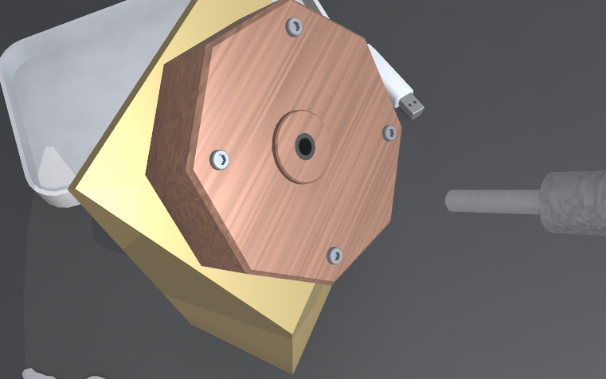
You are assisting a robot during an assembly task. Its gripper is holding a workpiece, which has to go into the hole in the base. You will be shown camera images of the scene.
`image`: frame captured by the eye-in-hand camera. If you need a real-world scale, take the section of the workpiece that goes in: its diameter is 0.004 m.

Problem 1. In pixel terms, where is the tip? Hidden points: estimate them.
(448, 200)

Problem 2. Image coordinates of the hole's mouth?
(305, 146)

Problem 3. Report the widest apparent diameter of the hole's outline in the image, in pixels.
18 px

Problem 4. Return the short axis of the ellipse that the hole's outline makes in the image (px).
13 px

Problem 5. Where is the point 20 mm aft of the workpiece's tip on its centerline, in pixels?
(566, 202)

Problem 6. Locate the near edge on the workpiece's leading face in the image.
(444, 201)

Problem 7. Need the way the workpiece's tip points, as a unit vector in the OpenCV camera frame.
[-0.61, -0.02, 0.79]

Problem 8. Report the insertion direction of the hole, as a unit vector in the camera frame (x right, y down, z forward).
[-0.58, 0.00, 0.81]

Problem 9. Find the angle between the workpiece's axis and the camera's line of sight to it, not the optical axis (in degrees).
59°

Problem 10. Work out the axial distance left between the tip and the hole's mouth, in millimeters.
37 mm

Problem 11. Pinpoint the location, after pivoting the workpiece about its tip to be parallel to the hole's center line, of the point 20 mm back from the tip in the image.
(564, 199)

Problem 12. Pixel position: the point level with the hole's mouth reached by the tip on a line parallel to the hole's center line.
(310, 201)

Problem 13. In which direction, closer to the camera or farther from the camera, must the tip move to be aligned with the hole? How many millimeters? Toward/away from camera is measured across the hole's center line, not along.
closer, 1 mm

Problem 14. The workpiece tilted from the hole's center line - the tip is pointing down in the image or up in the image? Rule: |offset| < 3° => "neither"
neither

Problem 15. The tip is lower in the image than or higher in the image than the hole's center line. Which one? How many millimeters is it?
lower, 13 mm

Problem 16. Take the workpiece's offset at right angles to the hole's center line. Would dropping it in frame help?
No

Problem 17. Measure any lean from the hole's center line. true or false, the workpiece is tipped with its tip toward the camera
true
